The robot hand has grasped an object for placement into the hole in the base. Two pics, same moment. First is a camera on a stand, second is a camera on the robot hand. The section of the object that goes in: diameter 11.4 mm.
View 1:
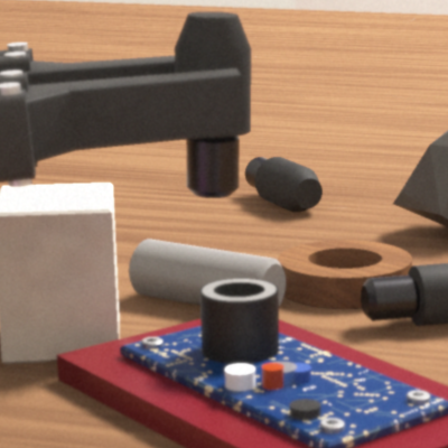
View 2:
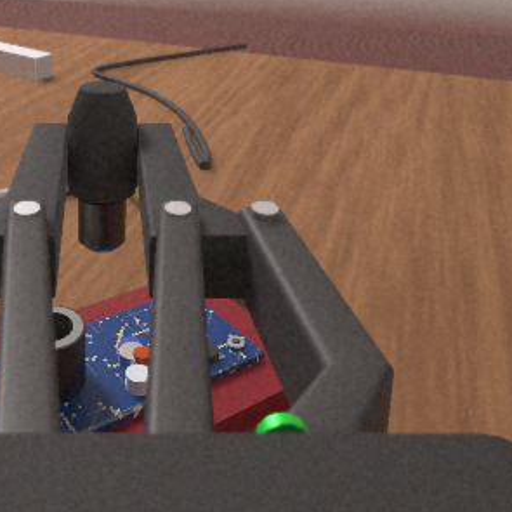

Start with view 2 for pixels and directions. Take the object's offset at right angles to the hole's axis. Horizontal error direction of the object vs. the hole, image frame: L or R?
R

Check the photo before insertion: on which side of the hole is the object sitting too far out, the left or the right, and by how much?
The right, 13 mm

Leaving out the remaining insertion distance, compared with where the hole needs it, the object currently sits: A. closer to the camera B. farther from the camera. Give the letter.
A

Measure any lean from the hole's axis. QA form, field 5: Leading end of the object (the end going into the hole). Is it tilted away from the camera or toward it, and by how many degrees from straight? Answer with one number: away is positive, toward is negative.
-2°

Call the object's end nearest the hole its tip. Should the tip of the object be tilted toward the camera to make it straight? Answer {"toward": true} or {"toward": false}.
{"toward": false}
